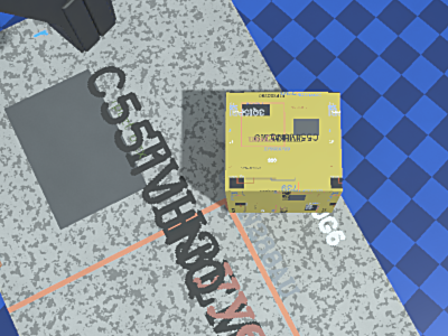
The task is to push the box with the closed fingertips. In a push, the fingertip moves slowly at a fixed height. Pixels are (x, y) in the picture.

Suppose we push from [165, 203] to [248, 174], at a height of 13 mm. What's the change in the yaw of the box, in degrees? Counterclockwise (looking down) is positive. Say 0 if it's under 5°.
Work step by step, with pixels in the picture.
In the picture, it goes mostly right.
The center of mass is at [281, 155]. Projected to the push's height, it's at [280, 163].
The push's line passes through the center of mass.
Pushing right, through the center of mass, slides it with almost no turn.
Answer: 0
